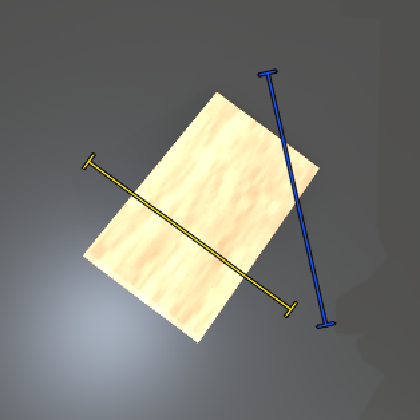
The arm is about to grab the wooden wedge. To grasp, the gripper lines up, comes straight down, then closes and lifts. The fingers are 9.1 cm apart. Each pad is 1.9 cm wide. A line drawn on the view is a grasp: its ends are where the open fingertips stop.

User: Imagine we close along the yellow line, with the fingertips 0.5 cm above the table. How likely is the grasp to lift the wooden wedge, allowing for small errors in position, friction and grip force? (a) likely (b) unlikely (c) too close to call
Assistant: a
